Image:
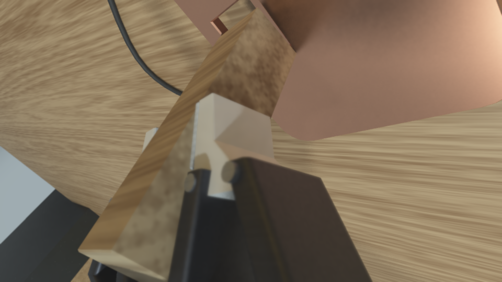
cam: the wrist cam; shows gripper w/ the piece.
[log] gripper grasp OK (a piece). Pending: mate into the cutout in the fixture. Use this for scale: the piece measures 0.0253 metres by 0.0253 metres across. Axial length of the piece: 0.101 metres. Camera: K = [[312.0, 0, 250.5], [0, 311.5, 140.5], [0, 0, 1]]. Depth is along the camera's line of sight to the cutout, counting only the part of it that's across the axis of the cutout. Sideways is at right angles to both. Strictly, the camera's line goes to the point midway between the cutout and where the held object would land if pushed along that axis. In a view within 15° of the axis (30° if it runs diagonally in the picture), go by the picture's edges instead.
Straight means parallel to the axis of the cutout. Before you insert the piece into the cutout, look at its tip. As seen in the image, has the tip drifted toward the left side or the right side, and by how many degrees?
The left side, 7 degrees

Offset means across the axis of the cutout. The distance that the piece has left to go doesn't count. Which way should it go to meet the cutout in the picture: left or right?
Left

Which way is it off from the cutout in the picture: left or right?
Right

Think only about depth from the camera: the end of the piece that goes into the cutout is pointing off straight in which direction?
Away from the camera

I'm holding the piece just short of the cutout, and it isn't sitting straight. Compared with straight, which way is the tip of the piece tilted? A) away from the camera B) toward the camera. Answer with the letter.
A
